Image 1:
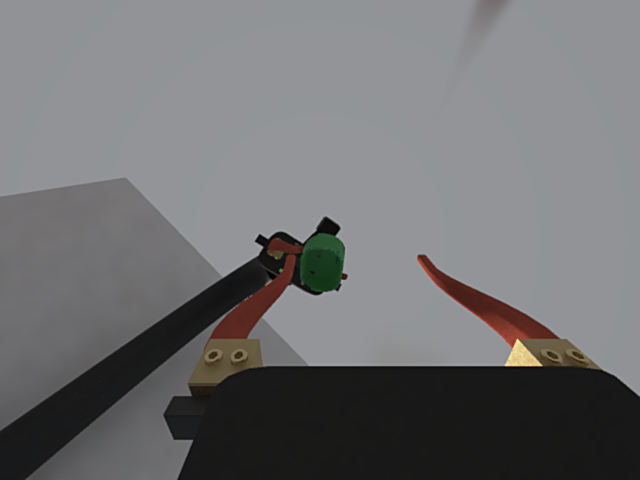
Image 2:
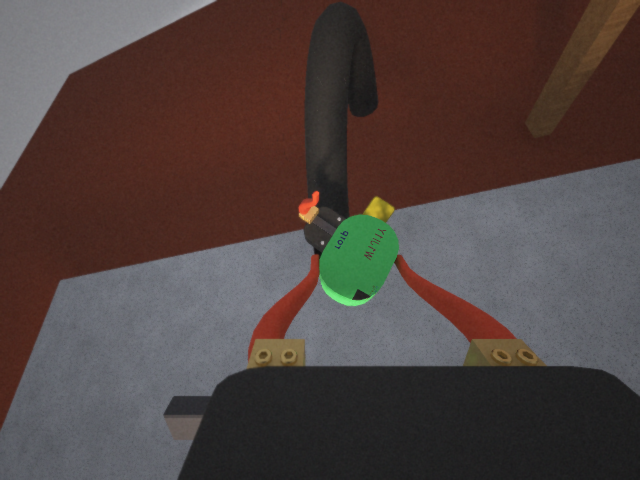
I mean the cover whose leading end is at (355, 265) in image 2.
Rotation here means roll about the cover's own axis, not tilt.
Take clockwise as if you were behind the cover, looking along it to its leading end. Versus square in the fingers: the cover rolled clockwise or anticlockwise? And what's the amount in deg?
clockwise, 30°
